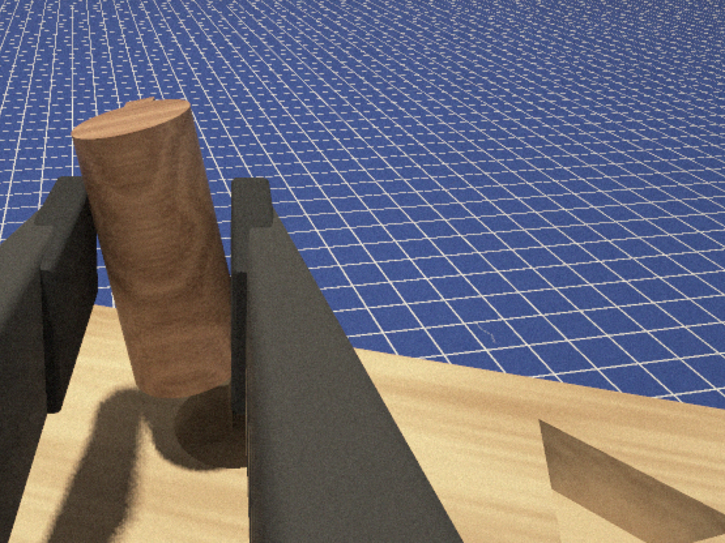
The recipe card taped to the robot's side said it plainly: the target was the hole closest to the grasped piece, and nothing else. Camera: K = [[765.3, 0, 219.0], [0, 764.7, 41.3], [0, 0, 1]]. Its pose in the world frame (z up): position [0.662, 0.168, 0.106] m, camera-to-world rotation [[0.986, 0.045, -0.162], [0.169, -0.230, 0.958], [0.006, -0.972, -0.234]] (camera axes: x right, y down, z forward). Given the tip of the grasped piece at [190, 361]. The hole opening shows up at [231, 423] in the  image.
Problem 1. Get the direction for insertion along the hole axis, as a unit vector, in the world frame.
[0.00, 0.00, -1.00]

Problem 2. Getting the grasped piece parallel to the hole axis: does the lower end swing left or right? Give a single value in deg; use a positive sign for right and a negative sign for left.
-13

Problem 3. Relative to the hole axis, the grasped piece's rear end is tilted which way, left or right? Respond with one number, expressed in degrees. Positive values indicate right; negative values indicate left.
-13

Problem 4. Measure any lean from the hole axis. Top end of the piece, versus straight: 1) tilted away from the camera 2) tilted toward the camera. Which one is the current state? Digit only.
1

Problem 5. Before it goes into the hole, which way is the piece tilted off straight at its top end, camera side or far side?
Far side

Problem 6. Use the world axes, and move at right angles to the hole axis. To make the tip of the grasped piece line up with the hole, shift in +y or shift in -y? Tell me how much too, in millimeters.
+y, 5 mm

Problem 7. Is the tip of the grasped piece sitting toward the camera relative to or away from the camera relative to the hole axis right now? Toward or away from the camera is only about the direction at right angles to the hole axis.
Toward

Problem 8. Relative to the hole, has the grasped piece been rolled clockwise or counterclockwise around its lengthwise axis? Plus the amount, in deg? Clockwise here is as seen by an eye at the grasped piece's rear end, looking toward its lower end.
Counterclockwise, 15 degrees

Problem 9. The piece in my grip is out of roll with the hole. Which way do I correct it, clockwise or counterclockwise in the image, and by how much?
Clockwise, by 15°.

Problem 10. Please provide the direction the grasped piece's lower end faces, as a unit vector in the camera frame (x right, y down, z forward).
[0.22, 0.96, 0.15]

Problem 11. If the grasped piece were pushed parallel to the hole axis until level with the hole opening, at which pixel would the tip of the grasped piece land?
[190, 442]

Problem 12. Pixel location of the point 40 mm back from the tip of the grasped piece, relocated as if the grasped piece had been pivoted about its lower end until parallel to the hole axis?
[189, 125]
